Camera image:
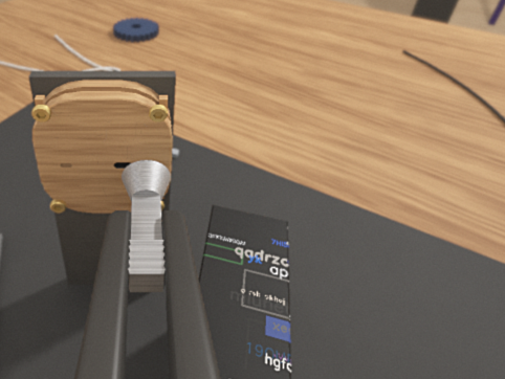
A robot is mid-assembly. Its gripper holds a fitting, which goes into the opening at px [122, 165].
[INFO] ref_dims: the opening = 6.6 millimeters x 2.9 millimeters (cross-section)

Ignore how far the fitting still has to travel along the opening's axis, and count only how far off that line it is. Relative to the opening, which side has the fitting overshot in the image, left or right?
Right
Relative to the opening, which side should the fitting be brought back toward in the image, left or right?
Left
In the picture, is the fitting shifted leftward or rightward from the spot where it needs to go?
It's shifted rightward.
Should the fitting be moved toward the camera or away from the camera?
away from the camera
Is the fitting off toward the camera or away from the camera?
toward the camera
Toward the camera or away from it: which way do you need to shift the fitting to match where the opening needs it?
Away
